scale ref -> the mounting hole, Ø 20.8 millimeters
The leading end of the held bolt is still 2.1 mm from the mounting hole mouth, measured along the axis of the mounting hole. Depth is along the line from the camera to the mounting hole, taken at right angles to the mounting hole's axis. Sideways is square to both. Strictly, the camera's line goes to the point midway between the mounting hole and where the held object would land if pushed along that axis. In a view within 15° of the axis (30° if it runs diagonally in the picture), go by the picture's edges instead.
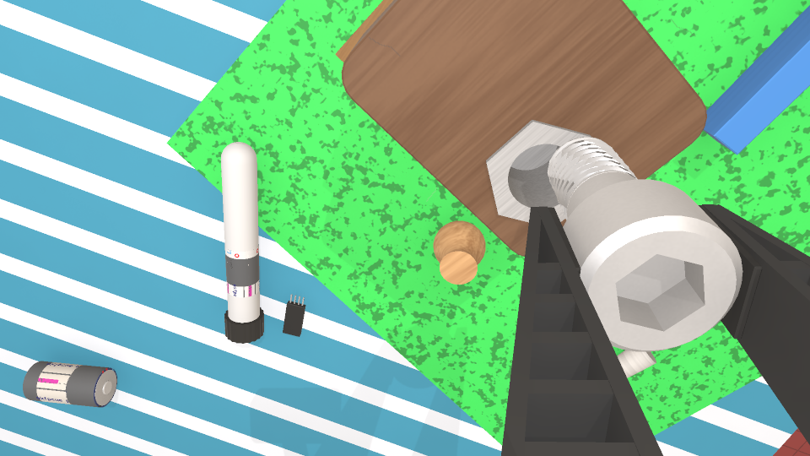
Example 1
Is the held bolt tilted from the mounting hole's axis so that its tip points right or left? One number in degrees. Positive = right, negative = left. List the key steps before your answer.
Tip at x=581, y=168
50 mm back along its center line: x=636, y=255
If it were straight, that would be at x=636, y=255
The difference has a component of 0.0 px right
At about 5.03 px/mm, that's 0.0 / 5.03 = 0.0 mm
Its back end leans asin(0.0 / 50) = 0° that way
Final answer: 0
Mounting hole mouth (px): x=543, y=177
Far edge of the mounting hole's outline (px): x=558, y=204
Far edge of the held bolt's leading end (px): x=594, y=192
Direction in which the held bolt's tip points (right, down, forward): [0.05, -0.46, 0.89]
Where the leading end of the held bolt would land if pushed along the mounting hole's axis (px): x=580, y=165
